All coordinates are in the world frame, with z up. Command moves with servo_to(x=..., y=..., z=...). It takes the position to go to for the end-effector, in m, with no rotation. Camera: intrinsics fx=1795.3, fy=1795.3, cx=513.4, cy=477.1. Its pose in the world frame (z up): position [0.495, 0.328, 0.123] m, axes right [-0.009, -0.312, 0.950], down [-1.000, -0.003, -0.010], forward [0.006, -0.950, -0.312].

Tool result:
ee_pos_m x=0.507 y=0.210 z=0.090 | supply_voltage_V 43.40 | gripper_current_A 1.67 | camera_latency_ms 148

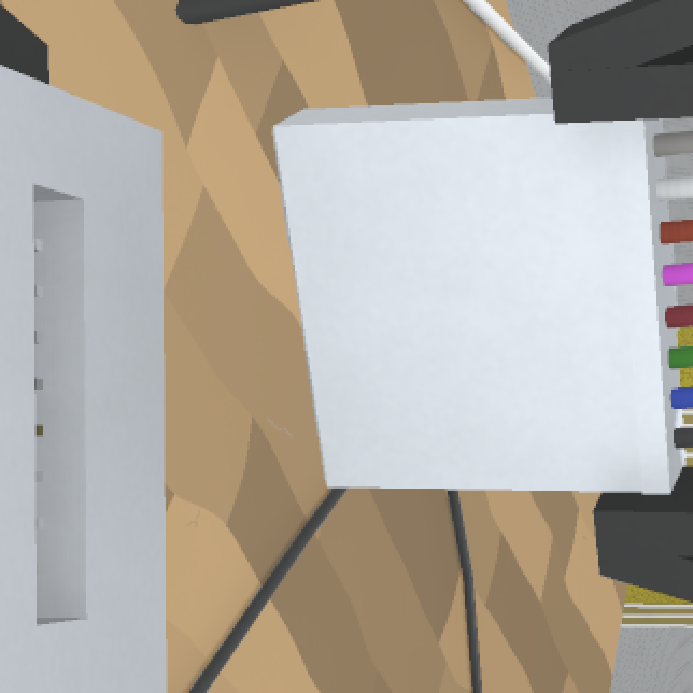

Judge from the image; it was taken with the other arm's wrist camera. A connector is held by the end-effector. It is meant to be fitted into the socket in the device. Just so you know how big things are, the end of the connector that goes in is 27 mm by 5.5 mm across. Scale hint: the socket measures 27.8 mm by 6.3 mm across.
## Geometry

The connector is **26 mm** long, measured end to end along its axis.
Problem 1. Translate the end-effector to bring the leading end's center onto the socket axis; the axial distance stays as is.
servo_to(x=0.499, y=0.228, z=0.091)
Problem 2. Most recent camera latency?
148 ms
